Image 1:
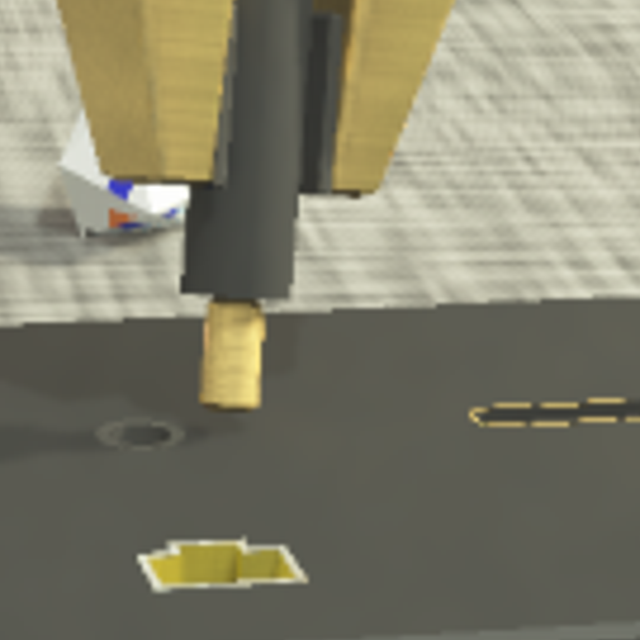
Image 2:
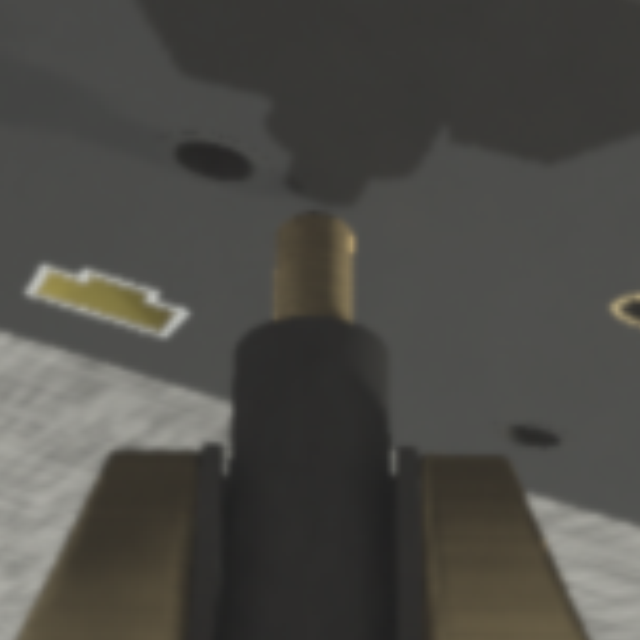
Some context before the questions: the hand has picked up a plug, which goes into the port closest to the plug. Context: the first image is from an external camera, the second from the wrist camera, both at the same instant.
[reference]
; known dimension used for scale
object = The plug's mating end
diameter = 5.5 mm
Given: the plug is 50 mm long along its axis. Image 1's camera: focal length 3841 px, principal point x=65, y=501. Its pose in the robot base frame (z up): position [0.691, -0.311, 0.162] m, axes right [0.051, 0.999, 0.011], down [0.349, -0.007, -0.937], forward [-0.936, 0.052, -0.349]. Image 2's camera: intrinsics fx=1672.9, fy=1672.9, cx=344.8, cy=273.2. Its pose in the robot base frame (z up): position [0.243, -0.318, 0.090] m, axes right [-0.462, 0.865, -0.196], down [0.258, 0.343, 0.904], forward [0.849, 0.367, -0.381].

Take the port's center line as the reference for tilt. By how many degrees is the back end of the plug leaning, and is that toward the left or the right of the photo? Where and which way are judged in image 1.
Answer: 3°, toward the right.

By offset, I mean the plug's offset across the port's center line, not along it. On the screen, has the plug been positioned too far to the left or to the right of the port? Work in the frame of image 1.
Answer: It has been positioned too far to the right.

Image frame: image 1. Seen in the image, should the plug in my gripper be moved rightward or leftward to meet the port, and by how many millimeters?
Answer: Leftward, 8.3 mm

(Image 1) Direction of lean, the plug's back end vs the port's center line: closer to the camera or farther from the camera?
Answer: farther

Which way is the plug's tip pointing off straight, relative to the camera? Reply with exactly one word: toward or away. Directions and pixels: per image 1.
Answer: toward

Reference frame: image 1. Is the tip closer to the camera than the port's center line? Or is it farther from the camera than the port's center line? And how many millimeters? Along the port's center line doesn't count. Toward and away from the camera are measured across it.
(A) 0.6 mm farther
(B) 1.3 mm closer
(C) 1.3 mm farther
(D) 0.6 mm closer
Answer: C

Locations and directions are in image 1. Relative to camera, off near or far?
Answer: Far

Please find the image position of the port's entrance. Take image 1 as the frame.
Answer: x=140, y=435

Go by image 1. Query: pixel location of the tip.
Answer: x=227, y=411

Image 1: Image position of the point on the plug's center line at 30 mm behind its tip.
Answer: x=249, y=96

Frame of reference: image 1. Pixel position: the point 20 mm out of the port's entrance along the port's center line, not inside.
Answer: x=144, y=233

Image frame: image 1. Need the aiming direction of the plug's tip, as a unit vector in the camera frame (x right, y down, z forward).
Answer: [-0.07, 0.99, 0.08]

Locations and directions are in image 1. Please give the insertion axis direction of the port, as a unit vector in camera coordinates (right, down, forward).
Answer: [-0.01, 0.94, 0.35]

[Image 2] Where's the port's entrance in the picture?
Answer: x=214, y=161

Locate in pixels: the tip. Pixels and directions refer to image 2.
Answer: x=314, y=227

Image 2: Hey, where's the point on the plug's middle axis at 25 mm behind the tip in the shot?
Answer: x=307, y=545

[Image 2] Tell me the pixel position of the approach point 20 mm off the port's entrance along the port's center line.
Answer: x=146, y=425

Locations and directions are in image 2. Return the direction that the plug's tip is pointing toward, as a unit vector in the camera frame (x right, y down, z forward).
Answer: [0.01, -0.82, 0.57]

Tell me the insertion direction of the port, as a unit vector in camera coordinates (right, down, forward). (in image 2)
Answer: [0.20, -0.90, 0.38]

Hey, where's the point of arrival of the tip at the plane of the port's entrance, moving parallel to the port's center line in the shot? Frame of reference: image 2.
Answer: x=320, y=201

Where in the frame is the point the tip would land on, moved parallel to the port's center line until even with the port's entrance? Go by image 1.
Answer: x=227, y=432

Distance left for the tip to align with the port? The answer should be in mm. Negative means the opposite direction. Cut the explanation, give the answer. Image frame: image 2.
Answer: 8.0

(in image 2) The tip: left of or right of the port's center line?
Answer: right
